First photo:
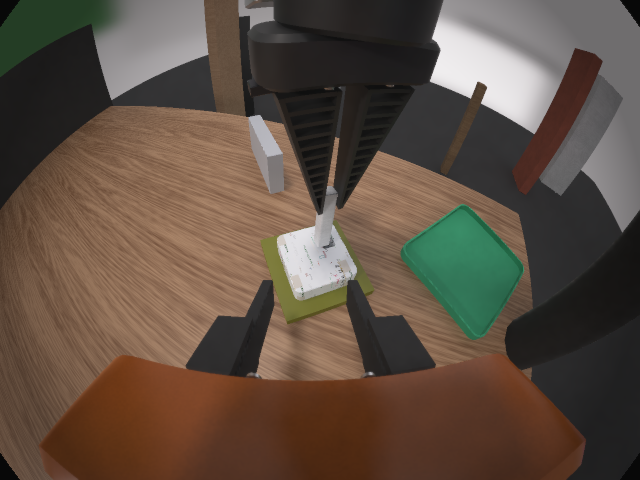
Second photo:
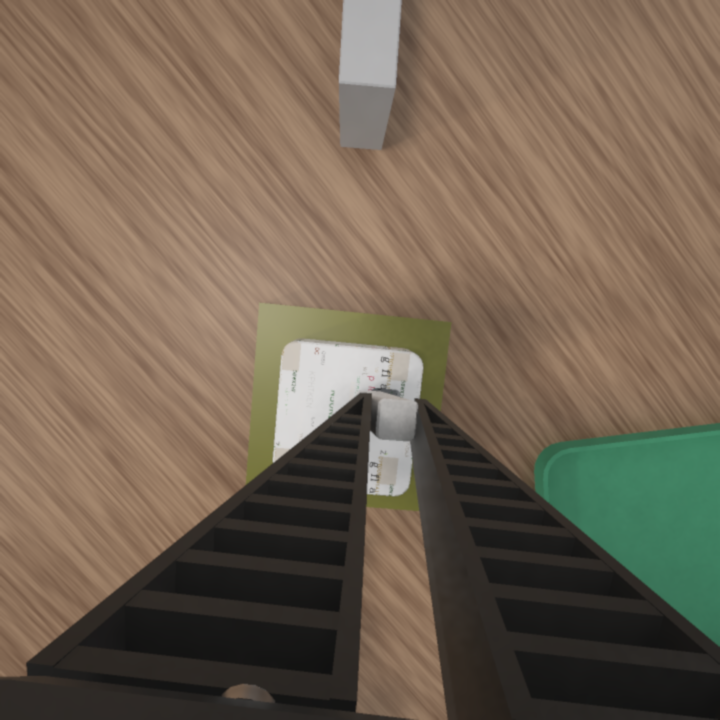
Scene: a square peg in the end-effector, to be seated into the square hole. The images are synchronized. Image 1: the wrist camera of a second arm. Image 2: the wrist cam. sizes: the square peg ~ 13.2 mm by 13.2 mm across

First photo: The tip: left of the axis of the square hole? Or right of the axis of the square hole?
Left
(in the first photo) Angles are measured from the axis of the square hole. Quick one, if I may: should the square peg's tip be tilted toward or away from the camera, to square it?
Away
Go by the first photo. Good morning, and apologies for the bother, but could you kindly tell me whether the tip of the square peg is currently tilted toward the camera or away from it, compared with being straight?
Toward
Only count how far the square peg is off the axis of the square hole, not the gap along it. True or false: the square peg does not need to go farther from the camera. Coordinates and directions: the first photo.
False
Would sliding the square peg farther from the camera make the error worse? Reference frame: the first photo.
No
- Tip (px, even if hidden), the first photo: (321, 242)
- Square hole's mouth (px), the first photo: (327, 242)
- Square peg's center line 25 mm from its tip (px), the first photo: (323, 224)
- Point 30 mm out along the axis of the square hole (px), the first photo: (330, 224)
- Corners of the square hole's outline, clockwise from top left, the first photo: (318, 238), (330, 235), (336, 245), (323, 249)
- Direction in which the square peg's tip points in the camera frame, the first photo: [-0.09, 0.70, 0.71]
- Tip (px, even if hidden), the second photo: (369, 404)
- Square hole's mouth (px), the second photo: (384, 403)
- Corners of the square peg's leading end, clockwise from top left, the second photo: (357, 391), (382, 393), (380, 418), (355, 416)
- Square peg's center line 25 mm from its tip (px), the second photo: (377, 409)
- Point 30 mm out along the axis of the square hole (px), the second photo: (391, 418)
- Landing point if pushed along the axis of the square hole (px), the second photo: (368, 403)
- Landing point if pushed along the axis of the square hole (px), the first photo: (321, 244)
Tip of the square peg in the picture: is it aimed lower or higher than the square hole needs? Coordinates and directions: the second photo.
lower
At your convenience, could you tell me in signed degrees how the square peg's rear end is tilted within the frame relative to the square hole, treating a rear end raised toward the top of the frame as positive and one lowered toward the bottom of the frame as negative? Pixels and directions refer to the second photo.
+7°
